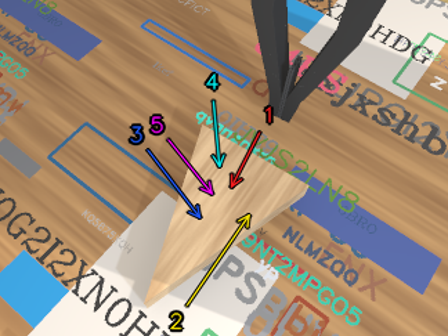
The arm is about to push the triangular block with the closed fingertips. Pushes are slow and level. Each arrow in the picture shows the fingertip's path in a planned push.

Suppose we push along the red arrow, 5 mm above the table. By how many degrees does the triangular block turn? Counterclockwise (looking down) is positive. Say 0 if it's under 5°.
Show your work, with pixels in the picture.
The push goes from [259, 132] to [231, 186].
In the picture, it goes mostly down.
The center of mass is at [220, 203].
The push's line passes through the center of mass.
Pushing down, through the center of mass, slides it with almost no turn.
Answer: 0
